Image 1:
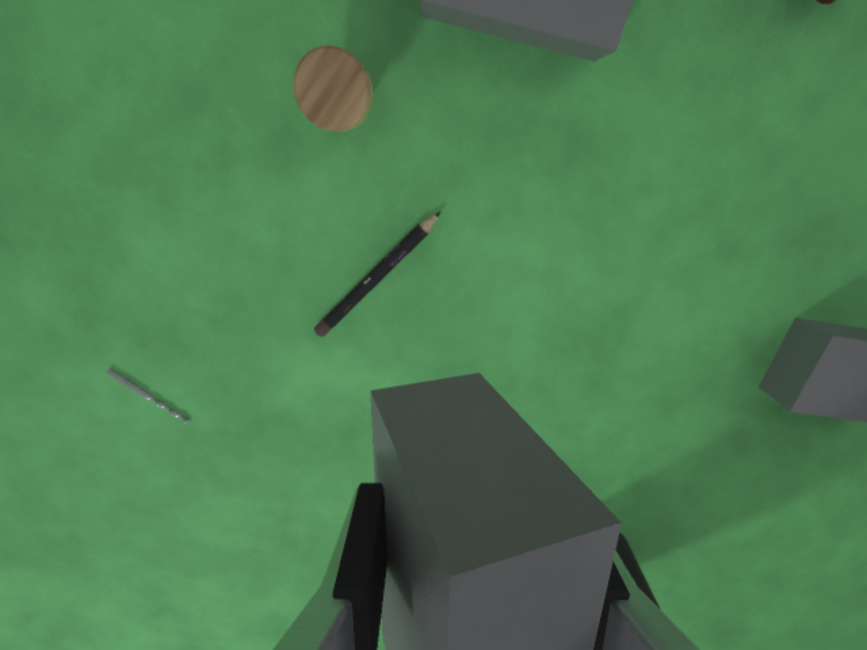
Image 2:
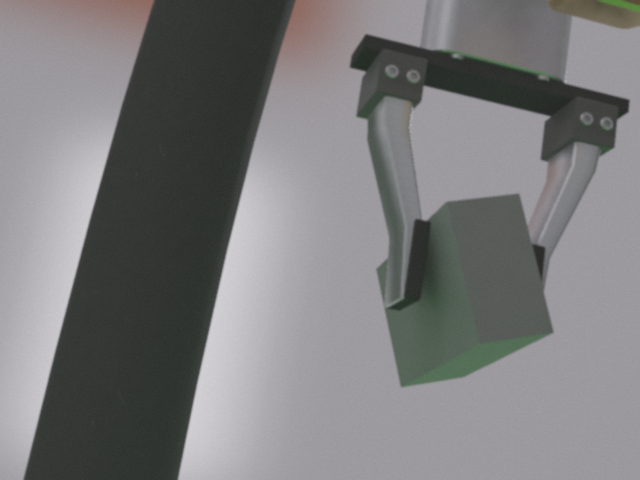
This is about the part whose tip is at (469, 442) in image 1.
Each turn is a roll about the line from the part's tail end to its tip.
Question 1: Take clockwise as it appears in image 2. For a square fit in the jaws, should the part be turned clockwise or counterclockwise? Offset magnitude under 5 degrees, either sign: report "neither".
clockwise

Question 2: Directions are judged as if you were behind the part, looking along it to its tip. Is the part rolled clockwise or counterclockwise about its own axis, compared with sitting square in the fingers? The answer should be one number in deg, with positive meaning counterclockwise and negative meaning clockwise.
-19

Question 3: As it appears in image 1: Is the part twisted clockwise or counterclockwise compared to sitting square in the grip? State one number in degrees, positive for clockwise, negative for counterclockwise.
-19
